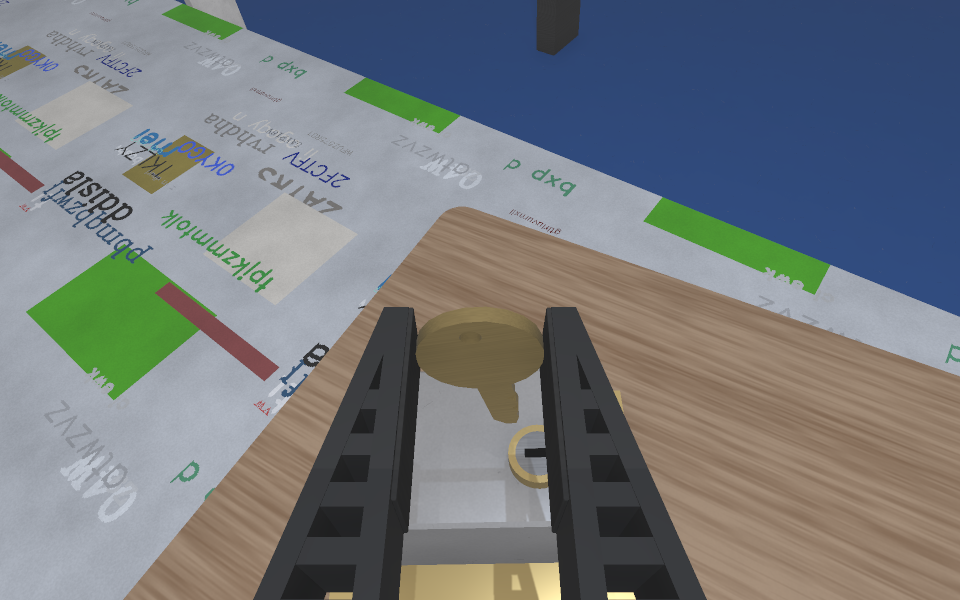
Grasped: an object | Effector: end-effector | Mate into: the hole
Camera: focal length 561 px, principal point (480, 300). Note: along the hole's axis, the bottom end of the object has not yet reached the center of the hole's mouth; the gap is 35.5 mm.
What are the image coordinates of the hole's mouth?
(538, 452)
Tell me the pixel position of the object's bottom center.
(511, 418)
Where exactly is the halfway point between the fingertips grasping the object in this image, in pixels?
(479, 333)
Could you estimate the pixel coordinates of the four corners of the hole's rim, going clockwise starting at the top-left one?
(524, 448), (551, 447), (552, 457), (524, 457)
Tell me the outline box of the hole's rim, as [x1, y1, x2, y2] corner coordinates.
[524, 447, 552, 457]
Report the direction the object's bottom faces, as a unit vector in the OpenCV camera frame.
[0.24, 0.58, 0.78]
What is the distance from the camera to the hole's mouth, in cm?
17.0 cm
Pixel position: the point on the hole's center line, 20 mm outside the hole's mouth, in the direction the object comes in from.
(539, 423)
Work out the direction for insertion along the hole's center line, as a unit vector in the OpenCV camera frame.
[0.07, 0.60, 0.79]
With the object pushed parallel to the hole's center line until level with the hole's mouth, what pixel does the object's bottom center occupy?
(515, 473)
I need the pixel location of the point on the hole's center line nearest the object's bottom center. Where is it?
(539, 395)
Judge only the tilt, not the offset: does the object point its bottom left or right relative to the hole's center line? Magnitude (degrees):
right, 10 deg
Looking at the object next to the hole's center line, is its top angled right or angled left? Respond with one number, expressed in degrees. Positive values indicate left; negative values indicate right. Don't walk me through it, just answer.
10
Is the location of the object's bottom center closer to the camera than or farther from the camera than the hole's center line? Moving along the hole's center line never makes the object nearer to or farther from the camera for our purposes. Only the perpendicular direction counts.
closer
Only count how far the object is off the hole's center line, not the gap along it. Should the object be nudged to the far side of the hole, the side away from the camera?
Yes
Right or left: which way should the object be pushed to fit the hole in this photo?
It should be pushed to the right.
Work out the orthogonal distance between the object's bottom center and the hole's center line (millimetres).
9.1 mm
